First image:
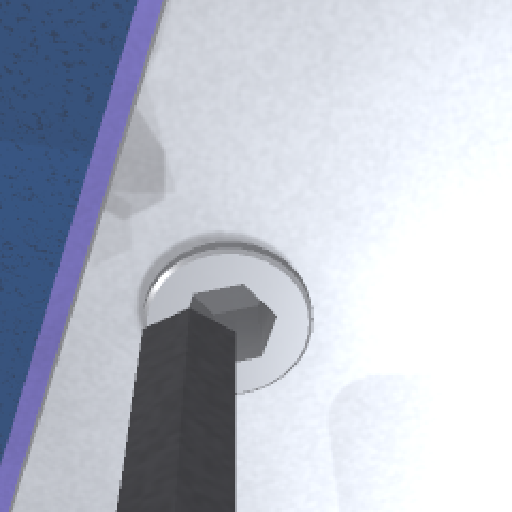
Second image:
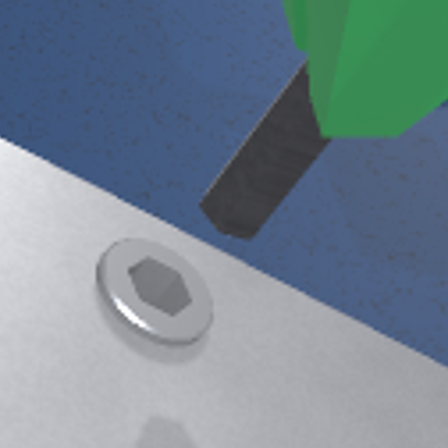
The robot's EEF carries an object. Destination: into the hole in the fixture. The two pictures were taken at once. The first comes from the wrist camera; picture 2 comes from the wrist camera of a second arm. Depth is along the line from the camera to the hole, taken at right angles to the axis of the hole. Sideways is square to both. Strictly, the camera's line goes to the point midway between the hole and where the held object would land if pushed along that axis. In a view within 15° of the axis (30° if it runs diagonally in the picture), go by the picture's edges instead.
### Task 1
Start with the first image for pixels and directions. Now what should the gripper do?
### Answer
Turn the object 16 degrees clockwise, as seen from its tail end. Move the object 3.4 mm to the right and 3.6 mm away from the viewer. Then guide it straight in.
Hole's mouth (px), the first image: [228, 325]
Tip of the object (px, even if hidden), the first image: [188, 349]
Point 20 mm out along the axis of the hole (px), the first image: [229, 448]
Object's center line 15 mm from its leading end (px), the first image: [181, 456]
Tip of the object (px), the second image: [227, 216]
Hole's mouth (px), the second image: [160, 286]
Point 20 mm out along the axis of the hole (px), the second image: [247, 179]
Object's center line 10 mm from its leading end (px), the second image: [270, 161]
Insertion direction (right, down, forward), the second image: [-0.57, 0.63, 0.53]
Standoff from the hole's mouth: 10.9 mm
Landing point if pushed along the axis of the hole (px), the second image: [181, 272]
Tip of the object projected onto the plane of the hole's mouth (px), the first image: [191, 290]

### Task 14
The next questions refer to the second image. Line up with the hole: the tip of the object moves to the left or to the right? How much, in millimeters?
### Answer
1.0 mm left

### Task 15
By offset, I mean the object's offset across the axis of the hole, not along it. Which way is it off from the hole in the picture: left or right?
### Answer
Right
